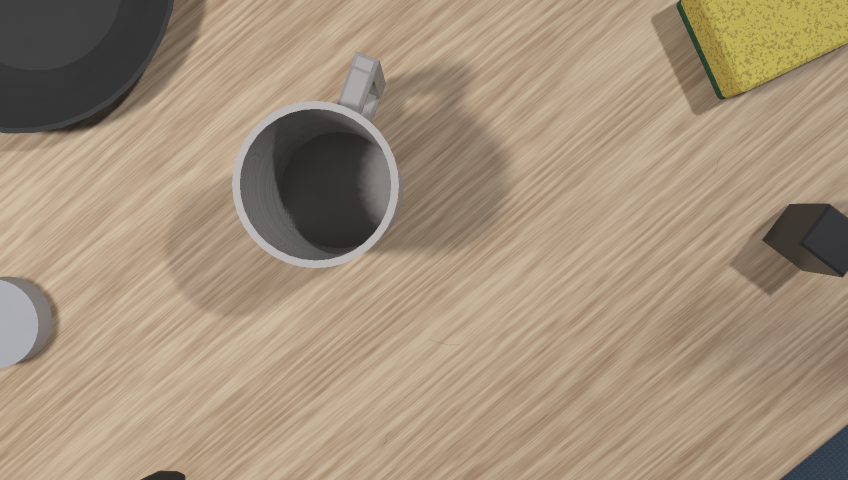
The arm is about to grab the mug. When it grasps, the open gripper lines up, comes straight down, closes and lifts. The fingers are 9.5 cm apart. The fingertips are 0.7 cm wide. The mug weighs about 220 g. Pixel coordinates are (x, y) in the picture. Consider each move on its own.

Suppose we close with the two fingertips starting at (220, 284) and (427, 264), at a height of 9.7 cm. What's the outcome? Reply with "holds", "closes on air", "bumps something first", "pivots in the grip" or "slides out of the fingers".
closes on air

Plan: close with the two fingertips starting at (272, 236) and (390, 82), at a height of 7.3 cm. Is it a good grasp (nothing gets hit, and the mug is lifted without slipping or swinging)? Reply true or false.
false

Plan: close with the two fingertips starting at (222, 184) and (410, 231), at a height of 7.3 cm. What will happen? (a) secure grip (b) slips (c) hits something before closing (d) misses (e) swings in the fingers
a

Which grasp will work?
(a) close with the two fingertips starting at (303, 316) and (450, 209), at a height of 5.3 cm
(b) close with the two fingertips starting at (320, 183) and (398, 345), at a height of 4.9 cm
(b)

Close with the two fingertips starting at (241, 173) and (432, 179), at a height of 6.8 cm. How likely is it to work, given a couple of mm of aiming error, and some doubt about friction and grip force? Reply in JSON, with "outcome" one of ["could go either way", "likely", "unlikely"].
{"outcome": "likely"}

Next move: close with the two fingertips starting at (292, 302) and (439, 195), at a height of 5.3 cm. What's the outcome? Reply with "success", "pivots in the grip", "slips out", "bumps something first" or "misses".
slips out

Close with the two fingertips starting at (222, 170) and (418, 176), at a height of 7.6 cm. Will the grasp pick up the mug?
Yes

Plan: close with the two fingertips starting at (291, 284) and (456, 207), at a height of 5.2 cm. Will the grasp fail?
Yes.

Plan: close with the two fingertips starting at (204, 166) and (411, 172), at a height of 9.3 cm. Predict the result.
It's held firmly, and lifts cleanly.

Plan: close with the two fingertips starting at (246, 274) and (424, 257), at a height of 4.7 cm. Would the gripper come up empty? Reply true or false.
true

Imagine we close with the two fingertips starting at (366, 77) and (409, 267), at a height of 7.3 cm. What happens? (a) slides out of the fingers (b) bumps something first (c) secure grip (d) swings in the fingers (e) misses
b

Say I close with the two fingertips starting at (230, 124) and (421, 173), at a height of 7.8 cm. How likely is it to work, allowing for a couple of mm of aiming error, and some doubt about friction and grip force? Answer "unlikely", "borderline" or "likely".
borderline
